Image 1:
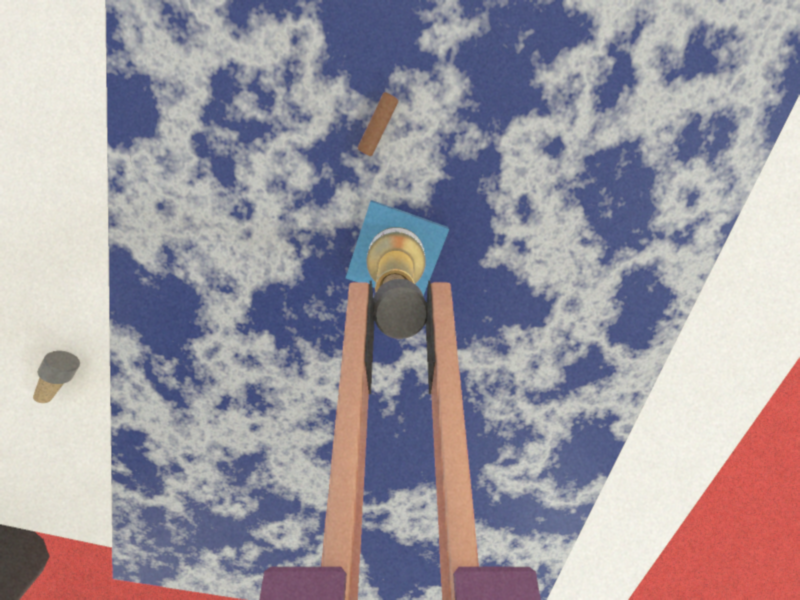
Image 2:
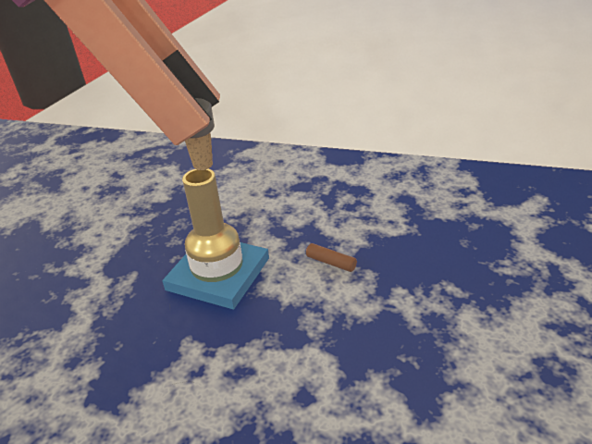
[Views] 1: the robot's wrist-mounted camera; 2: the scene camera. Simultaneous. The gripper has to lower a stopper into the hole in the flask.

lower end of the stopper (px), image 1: (394, 286)
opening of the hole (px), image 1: (395, 288)
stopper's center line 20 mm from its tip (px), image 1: (398, 300)
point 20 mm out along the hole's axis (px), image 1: (394, 304)
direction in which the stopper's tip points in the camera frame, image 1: [-0.08, -0.32, 0.95]
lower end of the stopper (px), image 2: (202, 164)
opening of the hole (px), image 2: (198, 176)
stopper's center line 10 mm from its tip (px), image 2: (199, 149)
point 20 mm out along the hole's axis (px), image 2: (192, 143)
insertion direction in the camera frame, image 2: [0.06, 0.80, 0.60]
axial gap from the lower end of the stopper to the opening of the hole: 7 mm
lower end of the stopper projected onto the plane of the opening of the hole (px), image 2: (205, 175)
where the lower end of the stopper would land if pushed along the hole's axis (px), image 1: (394, 280)
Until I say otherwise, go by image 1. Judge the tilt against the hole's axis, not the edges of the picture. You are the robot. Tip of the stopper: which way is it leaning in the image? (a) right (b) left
b
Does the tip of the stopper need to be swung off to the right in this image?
Yes.
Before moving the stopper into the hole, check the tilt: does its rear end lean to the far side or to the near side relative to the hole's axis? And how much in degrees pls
2° to the near side
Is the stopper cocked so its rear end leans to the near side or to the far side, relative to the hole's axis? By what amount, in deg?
2° to the near side
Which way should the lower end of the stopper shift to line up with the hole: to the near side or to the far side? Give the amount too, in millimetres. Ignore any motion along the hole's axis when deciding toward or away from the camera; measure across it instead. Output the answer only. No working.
4 mm to the far side
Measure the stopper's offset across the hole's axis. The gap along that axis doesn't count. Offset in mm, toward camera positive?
4 mm
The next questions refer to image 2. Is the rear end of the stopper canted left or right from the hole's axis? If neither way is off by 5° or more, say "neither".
neither
